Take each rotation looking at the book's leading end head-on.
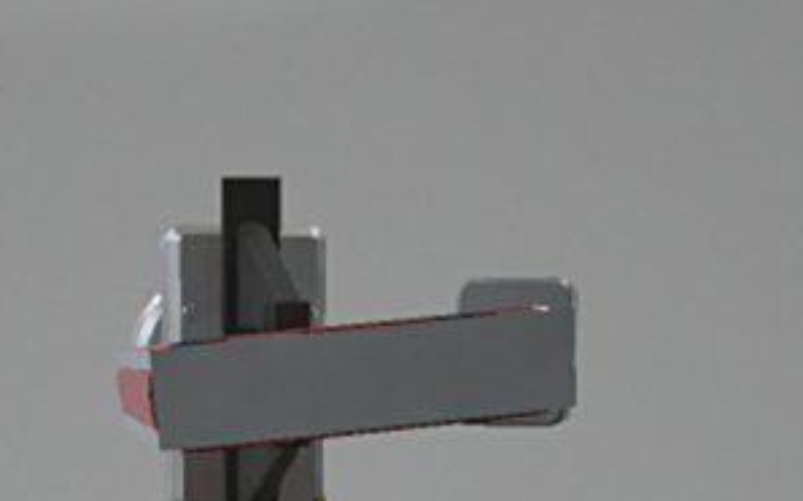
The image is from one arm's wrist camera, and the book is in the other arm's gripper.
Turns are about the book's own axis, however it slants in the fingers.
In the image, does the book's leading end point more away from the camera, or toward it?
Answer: Toward
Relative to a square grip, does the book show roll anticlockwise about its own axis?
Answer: Yes
